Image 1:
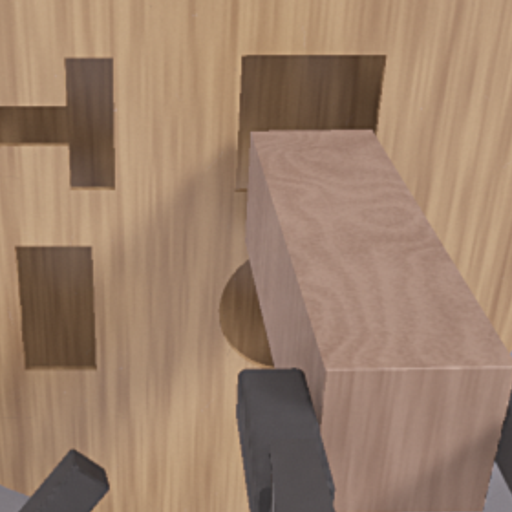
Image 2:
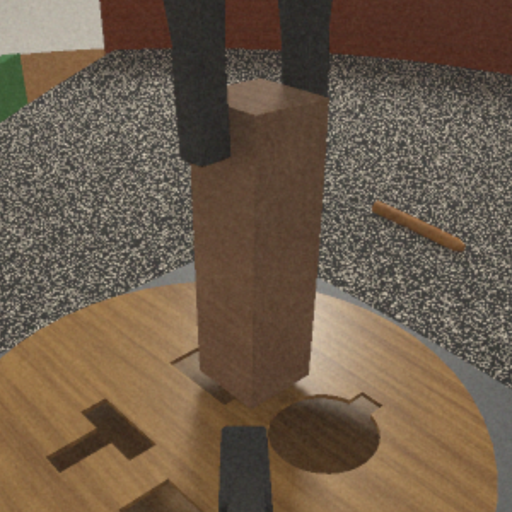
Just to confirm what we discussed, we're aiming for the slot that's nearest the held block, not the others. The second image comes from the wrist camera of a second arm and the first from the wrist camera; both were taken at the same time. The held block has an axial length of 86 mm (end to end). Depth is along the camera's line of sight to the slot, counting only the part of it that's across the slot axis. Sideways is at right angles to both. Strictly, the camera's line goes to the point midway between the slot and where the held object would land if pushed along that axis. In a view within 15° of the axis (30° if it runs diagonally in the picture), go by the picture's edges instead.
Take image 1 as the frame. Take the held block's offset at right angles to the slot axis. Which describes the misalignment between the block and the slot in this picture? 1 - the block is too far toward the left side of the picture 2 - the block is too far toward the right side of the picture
1

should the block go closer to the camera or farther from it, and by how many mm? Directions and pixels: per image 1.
closer to the camera, 10.6 mm

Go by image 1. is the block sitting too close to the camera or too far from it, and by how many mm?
too far from the camera, 10.6 mm
